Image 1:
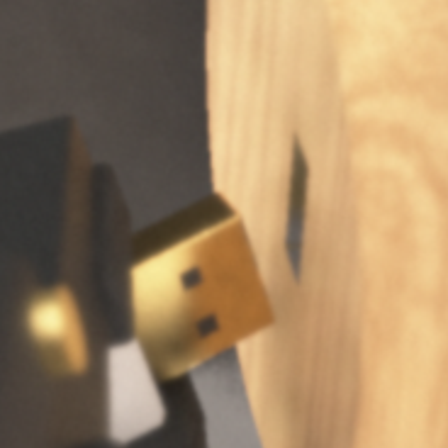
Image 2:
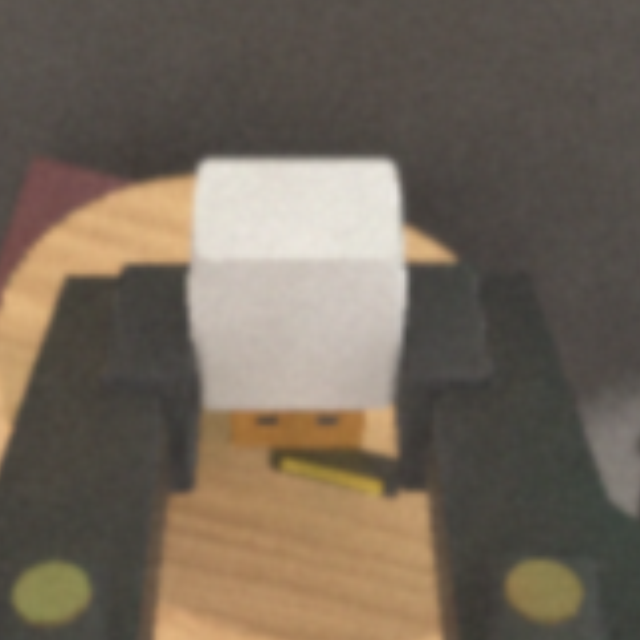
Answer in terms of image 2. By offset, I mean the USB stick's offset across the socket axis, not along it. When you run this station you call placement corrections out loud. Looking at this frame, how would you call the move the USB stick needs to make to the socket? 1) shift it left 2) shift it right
2

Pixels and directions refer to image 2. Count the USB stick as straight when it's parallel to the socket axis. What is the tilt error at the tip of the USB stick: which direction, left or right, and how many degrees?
Right, 10.1°

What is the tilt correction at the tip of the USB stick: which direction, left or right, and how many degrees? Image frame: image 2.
Left, 10.1°

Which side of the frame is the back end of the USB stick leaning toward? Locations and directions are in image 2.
Left

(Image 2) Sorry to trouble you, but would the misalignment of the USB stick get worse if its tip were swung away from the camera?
Yes

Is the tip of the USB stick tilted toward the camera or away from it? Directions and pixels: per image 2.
away

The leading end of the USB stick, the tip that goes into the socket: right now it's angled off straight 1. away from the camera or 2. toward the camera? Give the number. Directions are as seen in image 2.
1

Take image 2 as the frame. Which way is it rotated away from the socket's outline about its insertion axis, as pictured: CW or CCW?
CCW

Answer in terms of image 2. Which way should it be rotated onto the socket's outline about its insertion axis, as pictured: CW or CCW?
CW

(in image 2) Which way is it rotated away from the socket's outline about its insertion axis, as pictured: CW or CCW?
CCW
